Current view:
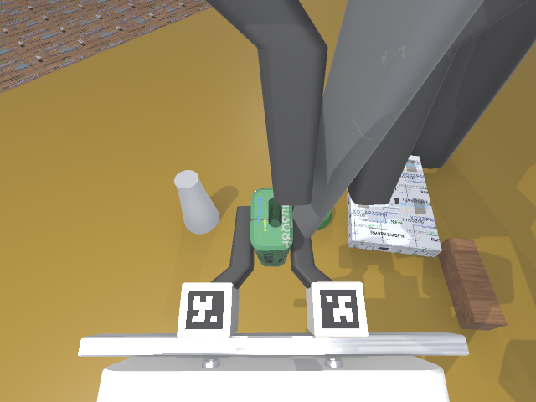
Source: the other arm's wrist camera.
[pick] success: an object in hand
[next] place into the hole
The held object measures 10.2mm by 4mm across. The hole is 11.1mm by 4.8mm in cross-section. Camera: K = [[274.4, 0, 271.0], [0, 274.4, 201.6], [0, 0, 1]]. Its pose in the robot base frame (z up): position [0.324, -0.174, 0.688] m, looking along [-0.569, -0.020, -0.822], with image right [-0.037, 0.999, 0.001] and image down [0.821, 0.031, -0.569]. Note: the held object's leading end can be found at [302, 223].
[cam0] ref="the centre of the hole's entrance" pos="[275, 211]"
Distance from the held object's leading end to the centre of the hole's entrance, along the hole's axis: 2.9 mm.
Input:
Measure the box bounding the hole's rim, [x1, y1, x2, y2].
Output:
[268, 197, 282, 227]
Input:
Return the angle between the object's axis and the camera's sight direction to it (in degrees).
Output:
14.8 degrees
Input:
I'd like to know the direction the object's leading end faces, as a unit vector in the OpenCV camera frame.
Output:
[0.00, 0.31, 0.95]
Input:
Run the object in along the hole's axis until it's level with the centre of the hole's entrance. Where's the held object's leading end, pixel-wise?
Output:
[302, 225]
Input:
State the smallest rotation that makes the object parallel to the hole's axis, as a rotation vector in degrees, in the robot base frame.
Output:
[0, 0, 0]
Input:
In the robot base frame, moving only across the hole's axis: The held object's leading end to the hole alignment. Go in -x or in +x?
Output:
-x
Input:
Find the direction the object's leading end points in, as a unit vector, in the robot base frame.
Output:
[-0.29, -0.01, -0.96]
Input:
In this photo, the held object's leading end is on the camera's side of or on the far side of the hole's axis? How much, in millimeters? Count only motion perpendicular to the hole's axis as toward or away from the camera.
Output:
camera's side, 3 mm
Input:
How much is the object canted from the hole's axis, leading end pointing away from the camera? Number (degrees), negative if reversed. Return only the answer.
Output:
0.3
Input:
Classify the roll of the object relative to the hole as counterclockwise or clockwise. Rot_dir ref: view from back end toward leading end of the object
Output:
counterclockwise
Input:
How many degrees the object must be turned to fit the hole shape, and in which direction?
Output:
27.5° clockwise
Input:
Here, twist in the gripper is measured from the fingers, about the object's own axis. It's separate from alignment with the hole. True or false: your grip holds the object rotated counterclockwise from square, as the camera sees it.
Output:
True
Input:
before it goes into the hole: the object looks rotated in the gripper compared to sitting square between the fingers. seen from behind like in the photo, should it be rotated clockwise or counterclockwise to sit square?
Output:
clockwise
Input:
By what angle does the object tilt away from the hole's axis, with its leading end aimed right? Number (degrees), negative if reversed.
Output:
-0.4
